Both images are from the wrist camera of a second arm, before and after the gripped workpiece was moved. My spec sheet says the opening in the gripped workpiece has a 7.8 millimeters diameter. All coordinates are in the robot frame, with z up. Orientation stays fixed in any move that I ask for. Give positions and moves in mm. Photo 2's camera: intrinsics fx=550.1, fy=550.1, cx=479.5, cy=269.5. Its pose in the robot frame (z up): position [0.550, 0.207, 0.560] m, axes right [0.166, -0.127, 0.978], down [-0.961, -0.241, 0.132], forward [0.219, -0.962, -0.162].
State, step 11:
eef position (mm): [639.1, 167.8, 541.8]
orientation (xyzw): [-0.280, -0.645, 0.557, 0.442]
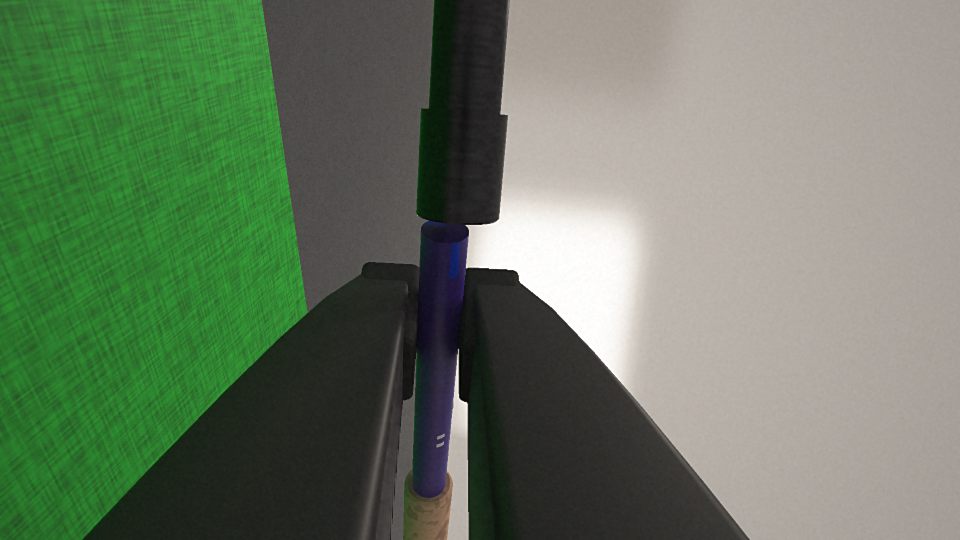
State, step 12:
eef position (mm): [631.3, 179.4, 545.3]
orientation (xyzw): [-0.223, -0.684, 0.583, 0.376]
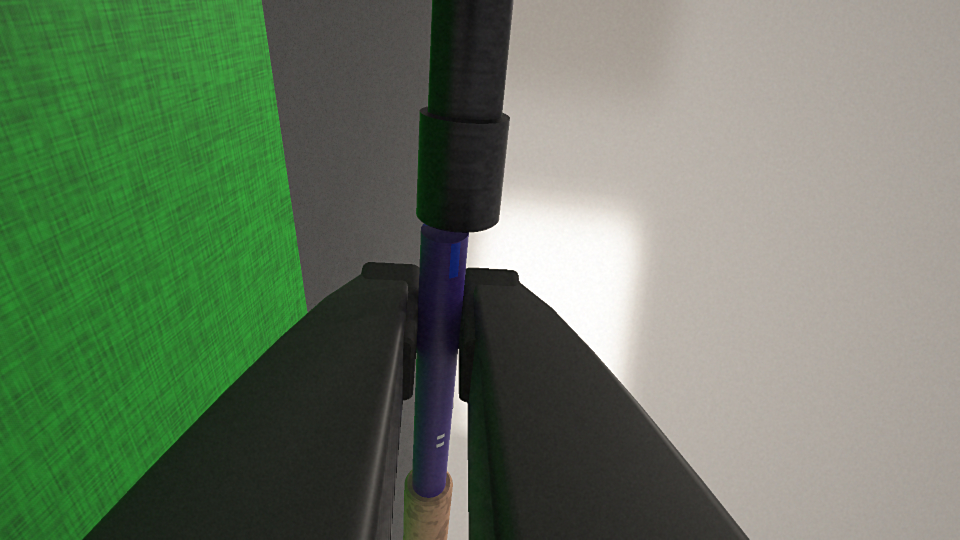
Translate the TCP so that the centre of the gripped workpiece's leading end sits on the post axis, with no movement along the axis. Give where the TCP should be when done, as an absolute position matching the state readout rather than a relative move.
[632.3, 178.7, 543.3]
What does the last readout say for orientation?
[-0.223, -0.684, 0.583, 0.376]
